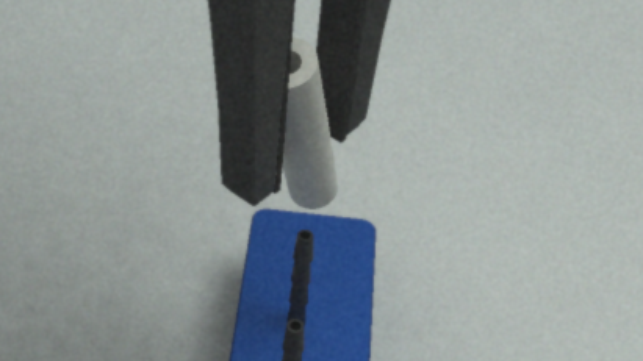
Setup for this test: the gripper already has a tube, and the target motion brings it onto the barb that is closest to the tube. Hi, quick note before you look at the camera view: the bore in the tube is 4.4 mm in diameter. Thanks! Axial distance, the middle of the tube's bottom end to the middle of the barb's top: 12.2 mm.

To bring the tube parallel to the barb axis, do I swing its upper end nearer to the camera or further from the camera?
further
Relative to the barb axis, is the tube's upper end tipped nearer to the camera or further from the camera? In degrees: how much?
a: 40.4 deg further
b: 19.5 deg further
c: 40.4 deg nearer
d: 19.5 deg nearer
d
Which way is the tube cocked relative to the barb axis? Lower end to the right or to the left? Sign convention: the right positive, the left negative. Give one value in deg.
8.0
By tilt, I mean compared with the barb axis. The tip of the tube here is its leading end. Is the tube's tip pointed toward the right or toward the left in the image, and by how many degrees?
Toward the right, 8.0°
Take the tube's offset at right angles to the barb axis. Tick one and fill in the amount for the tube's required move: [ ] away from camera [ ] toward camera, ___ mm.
Toward camera, 0.9 mm
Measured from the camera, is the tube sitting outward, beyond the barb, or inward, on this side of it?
Outward
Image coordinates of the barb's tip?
(305, 235)
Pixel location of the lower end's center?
(313, 187)
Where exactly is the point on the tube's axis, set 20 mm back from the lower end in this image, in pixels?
(302, 135)
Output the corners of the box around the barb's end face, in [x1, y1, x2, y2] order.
[297, 229, 313, 241]
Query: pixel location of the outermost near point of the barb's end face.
(304, 241)
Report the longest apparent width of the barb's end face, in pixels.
16 px
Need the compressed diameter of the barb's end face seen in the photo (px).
12 px
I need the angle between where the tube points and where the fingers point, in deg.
21.0 deg
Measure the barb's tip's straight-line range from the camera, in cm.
21.3 cm
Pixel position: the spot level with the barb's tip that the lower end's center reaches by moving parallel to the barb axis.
(308, 232)
